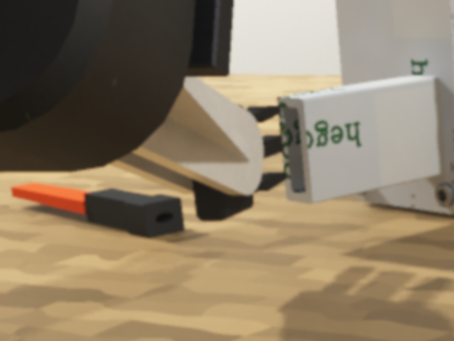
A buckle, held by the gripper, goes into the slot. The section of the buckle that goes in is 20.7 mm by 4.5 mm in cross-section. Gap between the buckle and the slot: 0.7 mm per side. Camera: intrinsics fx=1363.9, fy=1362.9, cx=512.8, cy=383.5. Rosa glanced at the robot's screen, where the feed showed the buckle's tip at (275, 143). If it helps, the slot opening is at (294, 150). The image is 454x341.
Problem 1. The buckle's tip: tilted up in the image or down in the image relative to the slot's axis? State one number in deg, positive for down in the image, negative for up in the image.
-4

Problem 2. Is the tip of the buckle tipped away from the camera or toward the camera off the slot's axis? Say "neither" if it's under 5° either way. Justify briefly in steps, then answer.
If it were straight, the buckle would be seen about 53° from end-on
It's seen about 24° from end-on
Its back end leans 53 - 24 = 29° toward the camera, so its tip points away from the camera
Final answer: away

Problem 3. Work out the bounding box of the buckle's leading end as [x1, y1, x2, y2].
[263, 105, 286, 179]

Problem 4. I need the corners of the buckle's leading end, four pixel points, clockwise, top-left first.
(263, 105), (280, 105), (286, 179), (270, 179)

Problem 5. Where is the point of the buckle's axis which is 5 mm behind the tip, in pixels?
(267, 145)

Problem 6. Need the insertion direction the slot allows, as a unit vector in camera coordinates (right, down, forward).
[0.67, -0.27, 0.69]

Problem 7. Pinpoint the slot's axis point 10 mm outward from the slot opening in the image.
(263, 156)

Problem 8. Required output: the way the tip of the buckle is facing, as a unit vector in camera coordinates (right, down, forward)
[0.23, -0.30, 0.92]

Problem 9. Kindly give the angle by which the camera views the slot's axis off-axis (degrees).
52°

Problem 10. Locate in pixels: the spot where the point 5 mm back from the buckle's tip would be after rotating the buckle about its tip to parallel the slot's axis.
(259, 145)

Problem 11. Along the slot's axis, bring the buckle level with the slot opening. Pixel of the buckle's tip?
(293, 139)

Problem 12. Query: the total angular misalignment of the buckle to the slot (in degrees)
29°
